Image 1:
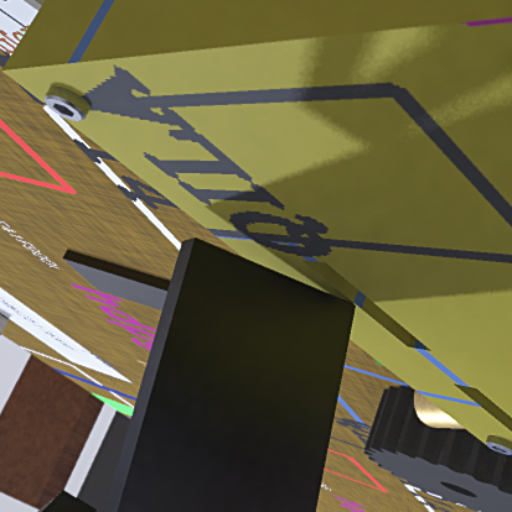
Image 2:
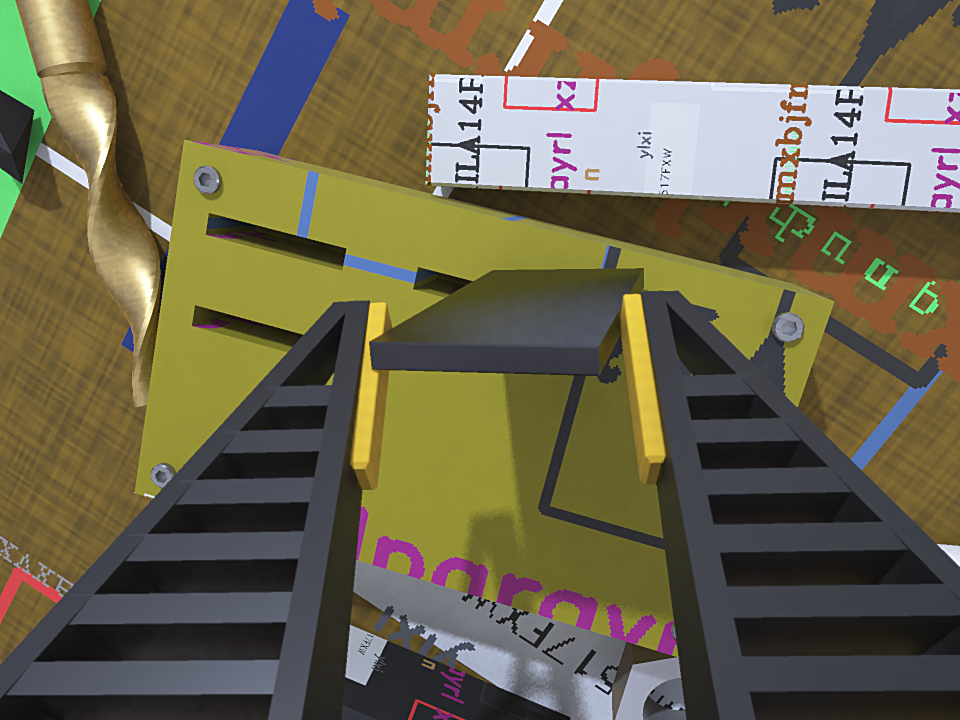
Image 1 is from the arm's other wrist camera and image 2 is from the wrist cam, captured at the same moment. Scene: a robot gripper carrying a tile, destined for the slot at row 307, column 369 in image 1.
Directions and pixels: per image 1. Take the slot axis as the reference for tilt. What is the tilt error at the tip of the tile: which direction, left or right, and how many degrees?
Left, 9°
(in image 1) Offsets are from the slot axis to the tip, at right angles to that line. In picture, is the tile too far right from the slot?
No
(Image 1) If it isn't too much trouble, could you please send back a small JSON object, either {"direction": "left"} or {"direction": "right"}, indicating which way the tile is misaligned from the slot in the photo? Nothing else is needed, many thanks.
{"direction": "left"}
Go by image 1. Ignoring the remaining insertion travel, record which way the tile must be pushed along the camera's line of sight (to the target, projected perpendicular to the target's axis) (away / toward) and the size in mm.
Away, 4 mm
